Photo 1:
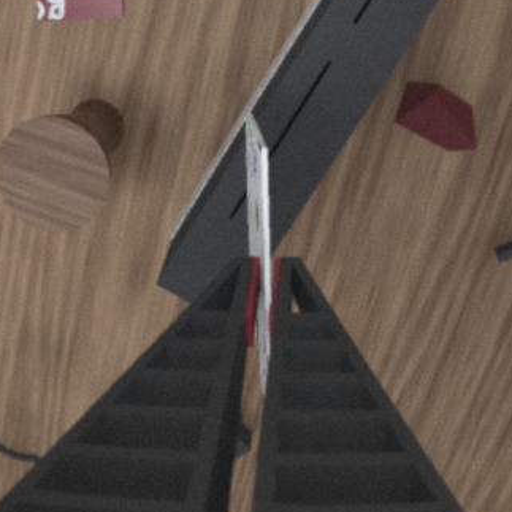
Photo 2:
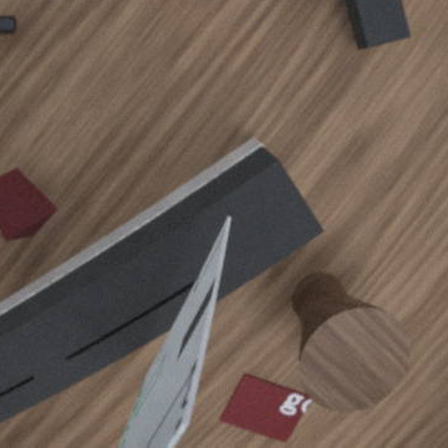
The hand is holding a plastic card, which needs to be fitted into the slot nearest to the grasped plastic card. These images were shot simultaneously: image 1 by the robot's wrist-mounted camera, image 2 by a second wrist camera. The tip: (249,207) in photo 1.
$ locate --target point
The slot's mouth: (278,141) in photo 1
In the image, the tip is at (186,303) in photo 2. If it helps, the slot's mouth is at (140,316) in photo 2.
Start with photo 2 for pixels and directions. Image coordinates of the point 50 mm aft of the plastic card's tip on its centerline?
(151,412)
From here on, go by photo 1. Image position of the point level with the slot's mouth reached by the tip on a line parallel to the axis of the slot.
(251,189)
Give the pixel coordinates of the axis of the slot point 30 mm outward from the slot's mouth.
(277,172)
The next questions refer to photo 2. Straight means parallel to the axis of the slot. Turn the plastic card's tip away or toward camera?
away
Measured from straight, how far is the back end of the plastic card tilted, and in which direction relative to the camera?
6°, away from the camera
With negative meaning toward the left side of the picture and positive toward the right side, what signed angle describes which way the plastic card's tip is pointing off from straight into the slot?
+7°
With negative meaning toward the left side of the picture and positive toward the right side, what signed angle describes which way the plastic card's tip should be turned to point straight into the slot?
-7°
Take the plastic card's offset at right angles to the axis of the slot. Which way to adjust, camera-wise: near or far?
Far.
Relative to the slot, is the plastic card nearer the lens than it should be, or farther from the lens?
Nearer
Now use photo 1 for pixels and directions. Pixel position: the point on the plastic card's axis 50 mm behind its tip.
(258,254)
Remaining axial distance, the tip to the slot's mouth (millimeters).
15 mm
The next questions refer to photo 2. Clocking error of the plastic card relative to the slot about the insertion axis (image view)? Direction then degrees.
CCW 32 deg
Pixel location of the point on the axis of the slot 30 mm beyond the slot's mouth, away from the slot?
(132,359)
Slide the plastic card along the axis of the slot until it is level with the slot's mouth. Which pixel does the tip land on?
(185,285)
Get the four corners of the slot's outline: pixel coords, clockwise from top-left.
(67,356), (215,267), (217,271), (70,359)
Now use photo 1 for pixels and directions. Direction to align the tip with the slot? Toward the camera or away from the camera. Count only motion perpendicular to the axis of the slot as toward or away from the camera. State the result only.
toward
